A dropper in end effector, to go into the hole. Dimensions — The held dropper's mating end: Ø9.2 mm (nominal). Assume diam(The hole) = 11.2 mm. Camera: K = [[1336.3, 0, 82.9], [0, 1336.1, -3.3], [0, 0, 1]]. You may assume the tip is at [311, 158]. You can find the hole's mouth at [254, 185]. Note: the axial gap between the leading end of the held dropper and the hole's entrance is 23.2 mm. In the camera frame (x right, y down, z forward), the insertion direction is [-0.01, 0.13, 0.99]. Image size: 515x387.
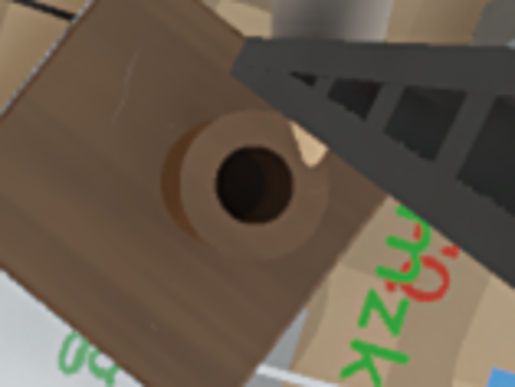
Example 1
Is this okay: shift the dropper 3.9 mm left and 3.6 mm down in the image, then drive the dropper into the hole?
No. Tilt the dropper's back end 7° right and 17° down in the image, pivoting on its tip. Then make that move, and push it straight in.

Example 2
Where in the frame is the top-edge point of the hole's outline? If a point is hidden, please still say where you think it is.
[253, 145]

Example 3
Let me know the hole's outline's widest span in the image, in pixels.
80 px

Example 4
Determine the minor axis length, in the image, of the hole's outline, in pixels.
78 px

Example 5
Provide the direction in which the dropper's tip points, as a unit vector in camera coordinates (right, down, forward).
[0.12, 0.41, 0.90]

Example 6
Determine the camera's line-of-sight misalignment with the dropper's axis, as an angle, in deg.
18°

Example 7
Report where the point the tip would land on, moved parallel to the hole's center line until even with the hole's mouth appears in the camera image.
[281, 159]

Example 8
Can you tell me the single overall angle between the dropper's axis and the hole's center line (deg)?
19°
